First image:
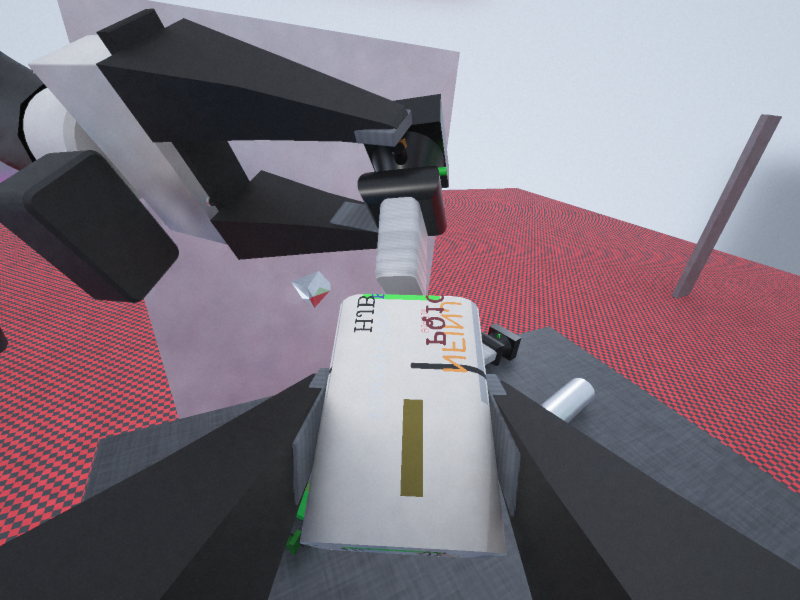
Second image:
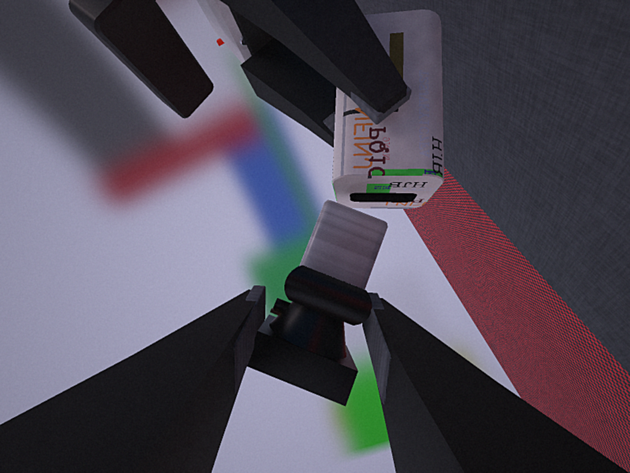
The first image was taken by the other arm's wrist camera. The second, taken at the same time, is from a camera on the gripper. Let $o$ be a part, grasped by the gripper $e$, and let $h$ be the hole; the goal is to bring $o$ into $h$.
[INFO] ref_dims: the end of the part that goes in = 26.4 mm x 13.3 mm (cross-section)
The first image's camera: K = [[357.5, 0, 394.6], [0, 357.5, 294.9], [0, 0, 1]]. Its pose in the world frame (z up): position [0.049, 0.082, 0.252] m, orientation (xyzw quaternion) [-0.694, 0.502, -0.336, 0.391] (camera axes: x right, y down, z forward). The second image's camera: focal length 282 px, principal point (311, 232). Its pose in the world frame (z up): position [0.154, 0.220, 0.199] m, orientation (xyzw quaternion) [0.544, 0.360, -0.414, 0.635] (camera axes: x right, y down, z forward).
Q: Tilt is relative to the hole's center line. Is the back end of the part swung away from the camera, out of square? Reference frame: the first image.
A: No
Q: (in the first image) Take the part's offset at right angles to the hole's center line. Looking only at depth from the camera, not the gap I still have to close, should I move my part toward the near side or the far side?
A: Toward the far side.
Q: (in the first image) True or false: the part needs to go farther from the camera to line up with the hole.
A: True
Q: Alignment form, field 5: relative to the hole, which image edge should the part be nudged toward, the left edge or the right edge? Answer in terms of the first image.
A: Right edge
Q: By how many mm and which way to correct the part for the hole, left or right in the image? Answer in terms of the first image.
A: 6.1 mm right
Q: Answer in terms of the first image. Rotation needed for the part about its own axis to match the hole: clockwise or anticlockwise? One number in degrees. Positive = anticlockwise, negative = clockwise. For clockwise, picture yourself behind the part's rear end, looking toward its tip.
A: +10.6
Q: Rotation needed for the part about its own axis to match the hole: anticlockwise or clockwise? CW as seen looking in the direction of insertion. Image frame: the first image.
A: anticlockwise
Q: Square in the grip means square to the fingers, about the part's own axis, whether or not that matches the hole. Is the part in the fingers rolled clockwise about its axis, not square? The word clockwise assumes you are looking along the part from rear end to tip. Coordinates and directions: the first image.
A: yes
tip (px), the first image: (402, 290)
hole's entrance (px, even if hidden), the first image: (419, 329)
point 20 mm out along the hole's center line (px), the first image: (419, 284)
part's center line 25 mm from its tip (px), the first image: (405, 225)
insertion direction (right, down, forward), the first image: [-0.05, 0.79, -0.61]
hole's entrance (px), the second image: (382, 197)
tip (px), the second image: (355, 213)
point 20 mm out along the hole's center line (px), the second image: (381, 244)
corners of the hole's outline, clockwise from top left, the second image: (349, 192), (418, 193), (412, 202), (350, 201)
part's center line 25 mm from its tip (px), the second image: (333, 271)
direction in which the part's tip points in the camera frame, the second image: [0.36, -0.93, 0.09]
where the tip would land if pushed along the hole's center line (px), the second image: (356, 193)
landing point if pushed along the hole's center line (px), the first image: (401, 310)
